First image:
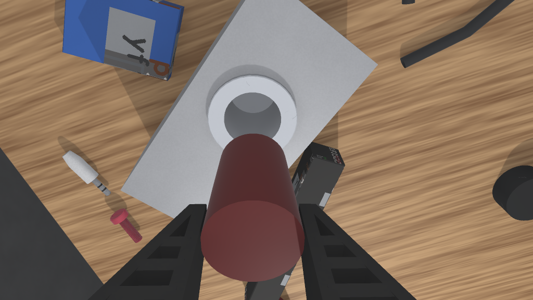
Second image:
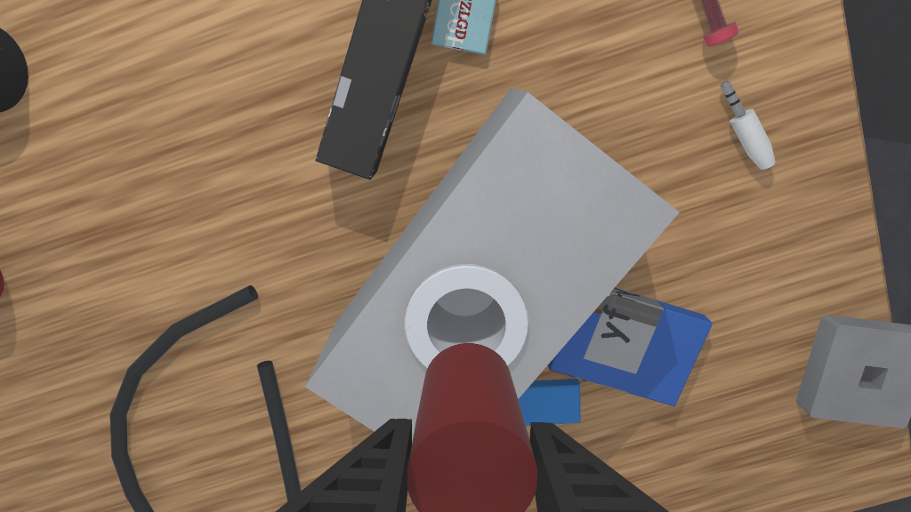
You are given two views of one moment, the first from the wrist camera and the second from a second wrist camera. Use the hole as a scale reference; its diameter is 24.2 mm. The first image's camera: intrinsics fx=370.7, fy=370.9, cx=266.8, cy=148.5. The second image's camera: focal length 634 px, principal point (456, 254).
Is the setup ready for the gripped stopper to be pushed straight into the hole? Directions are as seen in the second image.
Yes. It's lined up and straight, so slide it straight in.
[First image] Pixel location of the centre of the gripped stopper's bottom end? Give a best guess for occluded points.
(253, 163)
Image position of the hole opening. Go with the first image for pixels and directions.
(252, 119)
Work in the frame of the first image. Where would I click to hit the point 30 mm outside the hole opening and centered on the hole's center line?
(252, 152)
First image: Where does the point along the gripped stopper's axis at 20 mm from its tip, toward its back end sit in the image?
(253, 197)
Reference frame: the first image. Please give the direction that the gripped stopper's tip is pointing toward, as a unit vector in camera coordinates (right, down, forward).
[-0.03, -0.45, 0.89]
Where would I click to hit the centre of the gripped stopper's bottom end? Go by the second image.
(467, 383)
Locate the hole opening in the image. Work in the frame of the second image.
(466, 325)
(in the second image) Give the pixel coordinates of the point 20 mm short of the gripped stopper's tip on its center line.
(469, 425)
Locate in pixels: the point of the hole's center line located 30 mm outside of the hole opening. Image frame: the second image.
(468, 369)
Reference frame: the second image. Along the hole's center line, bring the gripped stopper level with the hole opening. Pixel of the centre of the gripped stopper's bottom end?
(465, 325)
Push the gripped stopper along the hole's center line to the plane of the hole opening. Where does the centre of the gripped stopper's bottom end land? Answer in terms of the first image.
(253, 120)
